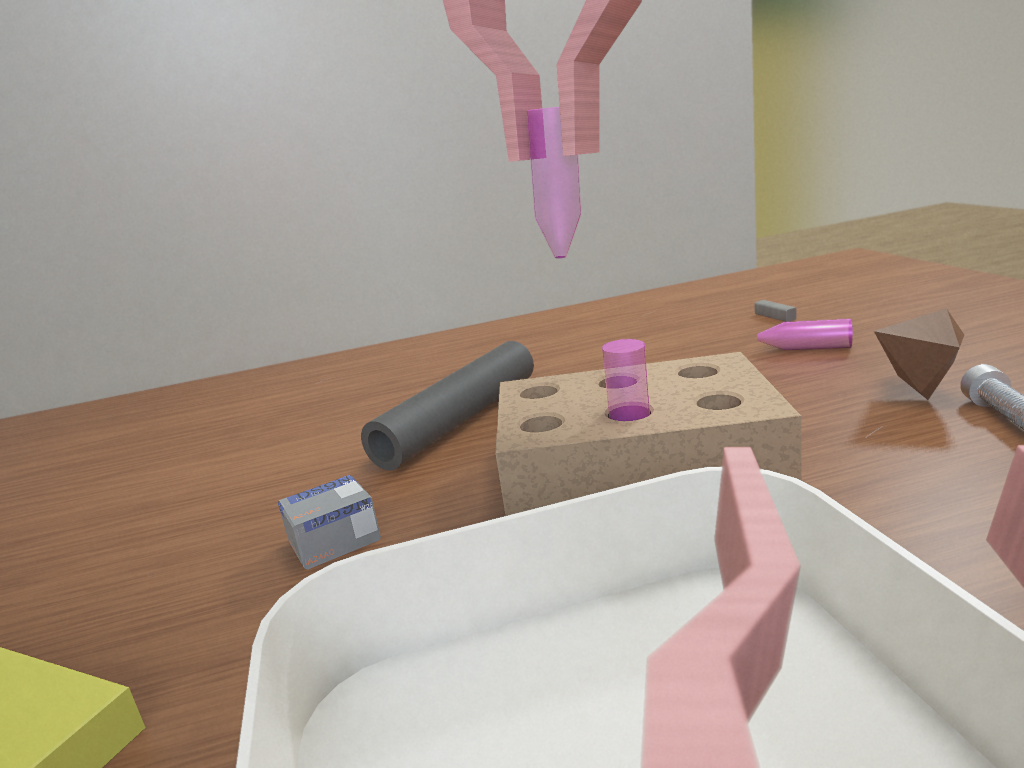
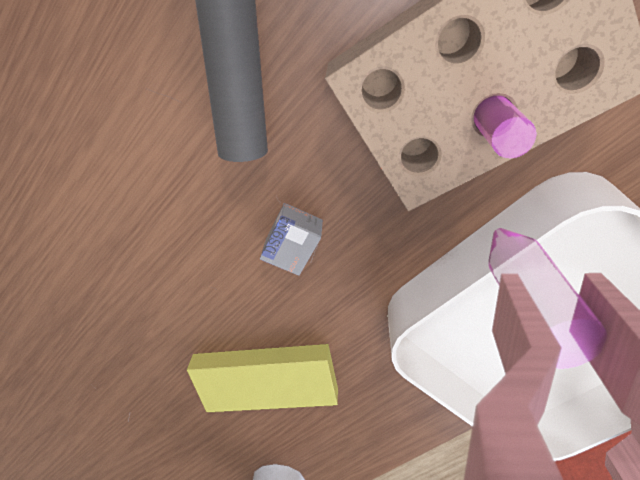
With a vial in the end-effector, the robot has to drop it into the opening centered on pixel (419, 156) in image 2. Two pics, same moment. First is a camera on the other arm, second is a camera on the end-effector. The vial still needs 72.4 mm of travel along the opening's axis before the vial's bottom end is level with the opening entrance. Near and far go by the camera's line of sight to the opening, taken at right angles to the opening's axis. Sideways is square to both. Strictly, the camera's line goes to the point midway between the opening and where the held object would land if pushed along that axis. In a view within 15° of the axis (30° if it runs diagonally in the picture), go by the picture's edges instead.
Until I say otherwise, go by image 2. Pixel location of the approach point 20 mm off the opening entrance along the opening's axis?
[425, 173]

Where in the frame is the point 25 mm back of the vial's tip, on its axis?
[526, 275]

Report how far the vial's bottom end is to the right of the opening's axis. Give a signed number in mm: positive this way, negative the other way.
17.2

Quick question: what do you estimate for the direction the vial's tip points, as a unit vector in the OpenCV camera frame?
[0.00, -0.53, 0.85]

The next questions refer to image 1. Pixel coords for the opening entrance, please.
[540, 422]

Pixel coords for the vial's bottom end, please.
[560, 257]

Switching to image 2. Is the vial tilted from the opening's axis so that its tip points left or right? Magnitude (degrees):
3° left

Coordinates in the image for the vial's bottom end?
[499, 233]

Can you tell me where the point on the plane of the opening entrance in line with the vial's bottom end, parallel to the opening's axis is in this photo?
[458, 155]

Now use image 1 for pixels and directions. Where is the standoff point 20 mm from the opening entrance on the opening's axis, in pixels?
[535, 379]

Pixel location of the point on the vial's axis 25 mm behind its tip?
[556, 191]

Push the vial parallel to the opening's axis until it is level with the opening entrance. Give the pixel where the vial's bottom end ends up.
[579, 426]

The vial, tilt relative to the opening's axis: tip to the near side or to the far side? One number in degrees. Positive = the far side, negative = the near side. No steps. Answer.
1
